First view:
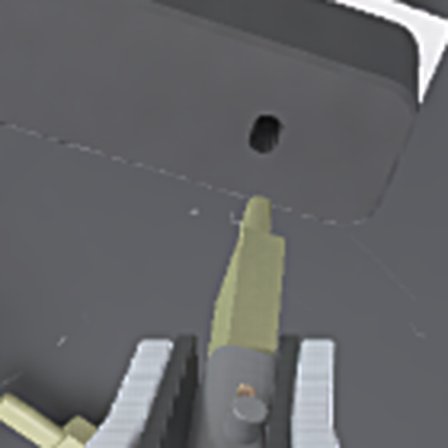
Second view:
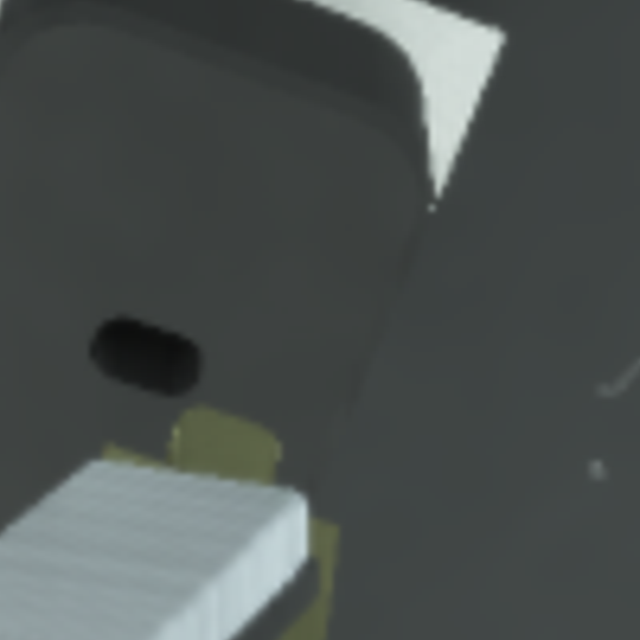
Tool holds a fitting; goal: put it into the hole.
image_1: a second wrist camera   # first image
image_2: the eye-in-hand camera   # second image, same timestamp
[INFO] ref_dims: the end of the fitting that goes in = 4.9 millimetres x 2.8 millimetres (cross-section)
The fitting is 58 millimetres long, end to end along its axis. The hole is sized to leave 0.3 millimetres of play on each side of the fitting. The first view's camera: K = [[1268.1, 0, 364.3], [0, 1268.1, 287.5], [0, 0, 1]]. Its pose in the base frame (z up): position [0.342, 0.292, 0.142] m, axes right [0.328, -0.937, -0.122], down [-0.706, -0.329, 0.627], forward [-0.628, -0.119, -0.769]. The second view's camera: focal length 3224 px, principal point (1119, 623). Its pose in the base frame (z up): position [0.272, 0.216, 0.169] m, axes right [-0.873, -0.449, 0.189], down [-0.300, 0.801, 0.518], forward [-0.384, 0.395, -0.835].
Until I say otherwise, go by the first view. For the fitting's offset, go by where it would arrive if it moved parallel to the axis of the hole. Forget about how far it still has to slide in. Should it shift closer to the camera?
Yes
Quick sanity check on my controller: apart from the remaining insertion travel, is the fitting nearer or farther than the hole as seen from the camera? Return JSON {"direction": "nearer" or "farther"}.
{"direction": "farther"}
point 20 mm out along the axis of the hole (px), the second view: (131, 524)
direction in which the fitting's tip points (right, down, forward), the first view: [0.00, -0.60, 0.80]
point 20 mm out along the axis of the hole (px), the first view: (245, 239)
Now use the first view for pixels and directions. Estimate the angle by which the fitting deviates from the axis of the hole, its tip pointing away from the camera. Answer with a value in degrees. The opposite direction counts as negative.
4.1
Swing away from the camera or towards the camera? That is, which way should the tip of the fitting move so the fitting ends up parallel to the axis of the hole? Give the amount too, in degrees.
4.1° towards
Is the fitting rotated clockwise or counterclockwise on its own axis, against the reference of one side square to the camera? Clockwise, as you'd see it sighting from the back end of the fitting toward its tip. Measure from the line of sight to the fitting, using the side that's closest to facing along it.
clockwise
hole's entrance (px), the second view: (147, 357)
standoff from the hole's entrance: 10.2 mm
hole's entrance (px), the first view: (265, 134)
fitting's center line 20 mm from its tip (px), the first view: (244, 322)
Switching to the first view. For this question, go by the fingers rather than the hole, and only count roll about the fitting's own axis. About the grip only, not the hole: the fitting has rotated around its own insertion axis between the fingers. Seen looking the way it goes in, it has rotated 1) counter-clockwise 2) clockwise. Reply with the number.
2
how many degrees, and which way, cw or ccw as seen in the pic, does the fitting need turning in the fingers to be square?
19.4° ccw
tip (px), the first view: (257, 213)
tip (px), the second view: (226, 441)
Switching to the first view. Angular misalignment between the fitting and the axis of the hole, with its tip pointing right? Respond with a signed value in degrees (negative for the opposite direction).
-1.8
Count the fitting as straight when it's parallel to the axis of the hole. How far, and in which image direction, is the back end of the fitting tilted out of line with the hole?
1.8° to the right
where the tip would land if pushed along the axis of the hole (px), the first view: (266, 161)
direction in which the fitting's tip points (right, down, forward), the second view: [-0.17, -0.41, 0.90]
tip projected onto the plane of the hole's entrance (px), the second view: (229, 360)
